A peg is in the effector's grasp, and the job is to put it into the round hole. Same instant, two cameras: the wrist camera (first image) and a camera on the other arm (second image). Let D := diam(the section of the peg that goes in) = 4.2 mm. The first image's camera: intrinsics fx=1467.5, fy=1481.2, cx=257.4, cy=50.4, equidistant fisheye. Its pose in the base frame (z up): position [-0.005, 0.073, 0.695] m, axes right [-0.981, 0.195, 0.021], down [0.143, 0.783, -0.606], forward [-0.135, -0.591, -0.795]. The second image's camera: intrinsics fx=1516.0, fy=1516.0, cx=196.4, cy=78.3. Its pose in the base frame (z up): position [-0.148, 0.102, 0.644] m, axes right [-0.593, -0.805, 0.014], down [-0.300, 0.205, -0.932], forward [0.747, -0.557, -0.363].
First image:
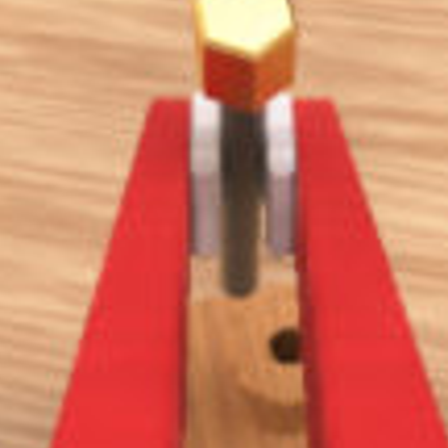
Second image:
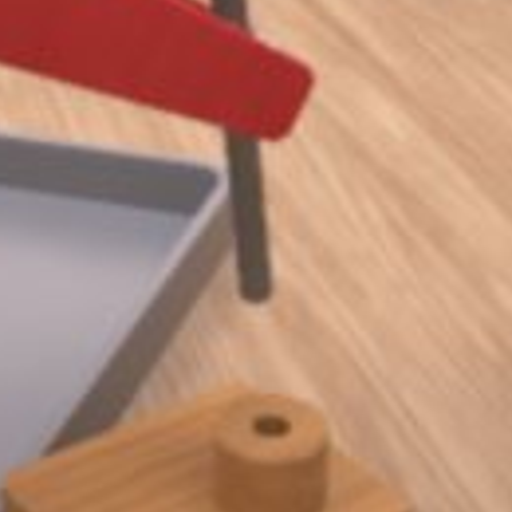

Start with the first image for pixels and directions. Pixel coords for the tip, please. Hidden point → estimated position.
(239, 283)
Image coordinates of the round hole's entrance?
(289, 346)
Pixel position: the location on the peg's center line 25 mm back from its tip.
(241, 186)
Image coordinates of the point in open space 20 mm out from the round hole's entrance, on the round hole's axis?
(296, 264)
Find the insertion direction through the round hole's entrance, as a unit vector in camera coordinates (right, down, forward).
[-0.02, 0.61, 0.80]
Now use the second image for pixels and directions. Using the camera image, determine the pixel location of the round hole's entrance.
(271, 425)
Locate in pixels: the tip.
(257, 297)
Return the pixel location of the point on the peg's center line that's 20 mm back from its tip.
(243, 152)
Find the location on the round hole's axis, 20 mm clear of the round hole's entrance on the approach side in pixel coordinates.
(276, 280)
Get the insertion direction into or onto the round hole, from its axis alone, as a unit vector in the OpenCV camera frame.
[-0.01, 0.93, 0.36]
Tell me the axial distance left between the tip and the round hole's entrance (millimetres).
14.4
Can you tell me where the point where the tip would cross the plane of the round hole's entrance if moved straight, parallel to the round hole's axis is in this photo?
(253, 398)
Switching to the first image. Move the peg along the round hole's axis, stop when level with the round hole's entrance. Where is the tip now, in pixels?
(238, 340)
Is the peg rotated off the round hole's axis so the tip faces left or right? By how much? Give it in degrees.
0°
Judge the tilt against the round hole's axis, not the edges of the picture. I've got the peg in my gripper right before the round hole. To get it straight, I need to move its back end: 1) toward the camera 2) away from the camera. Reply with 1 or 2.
2
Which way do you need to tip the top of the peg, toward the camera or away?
away
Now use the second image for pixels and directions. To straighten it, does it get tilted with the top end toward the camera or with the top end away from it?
Top away
